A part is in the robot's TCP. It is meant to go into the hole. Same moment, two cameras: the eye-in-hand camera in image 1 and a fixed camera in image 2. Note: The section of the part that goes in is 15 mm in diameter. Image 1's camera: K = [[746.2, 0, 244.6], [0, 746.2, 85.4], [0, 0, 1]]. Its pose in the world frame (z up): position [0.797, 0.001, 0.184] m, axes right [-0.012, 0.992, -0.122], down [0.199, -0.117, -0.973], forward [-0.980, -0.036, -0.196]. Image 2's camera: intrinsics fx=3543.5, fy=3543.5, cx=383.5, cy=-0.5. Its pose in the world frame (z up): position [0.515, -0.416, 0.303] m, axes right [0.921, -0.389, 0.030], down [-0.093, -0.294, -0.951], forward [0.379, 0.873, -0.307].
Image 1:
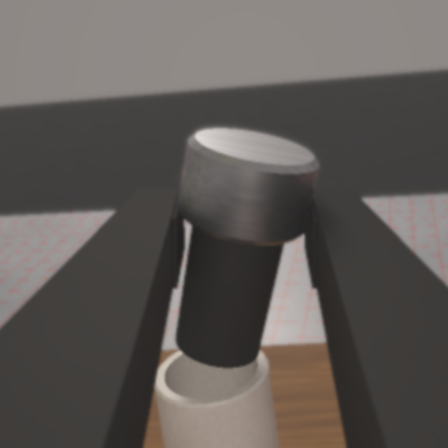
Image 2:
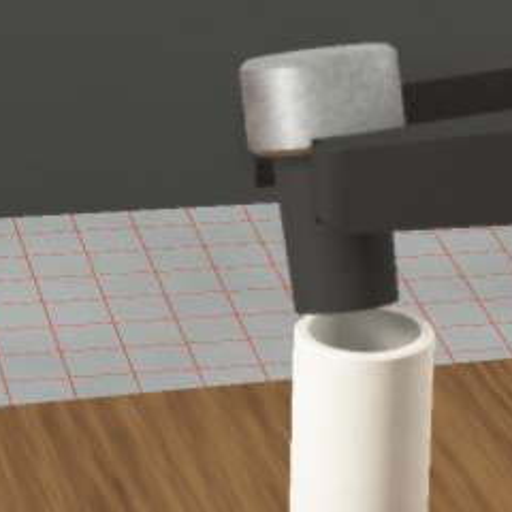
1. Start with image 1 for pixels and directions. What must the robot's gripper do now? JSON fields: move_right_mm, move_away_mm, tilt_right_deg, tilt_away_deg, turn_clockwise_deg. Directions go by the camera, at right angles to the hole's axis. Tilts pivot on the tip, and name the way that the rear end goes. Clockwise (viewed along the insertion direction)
{"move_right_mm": -1.6, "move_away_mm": -1.9, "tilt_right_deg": -17, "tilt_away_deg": 0, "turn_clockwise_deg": 0}
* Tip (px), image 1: (217, 344)
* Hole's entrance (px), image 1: (211, 369)
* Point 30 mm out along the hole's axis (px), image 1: (185, 195)
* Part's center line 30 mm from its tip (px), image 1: (250, 170)
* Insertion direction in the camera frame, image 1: [0.12, 0.97, 0.20]
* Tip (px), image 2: (347, 305)
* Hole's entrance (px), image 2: (364, 329)
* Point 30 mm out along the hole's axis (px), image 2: (370, 118)
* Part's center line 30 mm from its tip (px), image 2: (320, 83)
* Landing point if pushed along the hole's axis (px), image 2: (346, 328)
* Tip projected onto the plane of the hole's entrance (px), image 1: (219, 361)

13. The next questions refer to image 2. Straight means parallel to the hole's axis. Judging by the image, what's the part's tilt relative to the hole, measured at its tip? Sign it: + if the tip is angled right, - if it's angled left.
8°

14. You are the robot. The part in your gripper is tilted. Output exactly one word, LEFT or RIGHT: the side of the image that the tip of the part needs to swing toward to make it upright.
LEFT
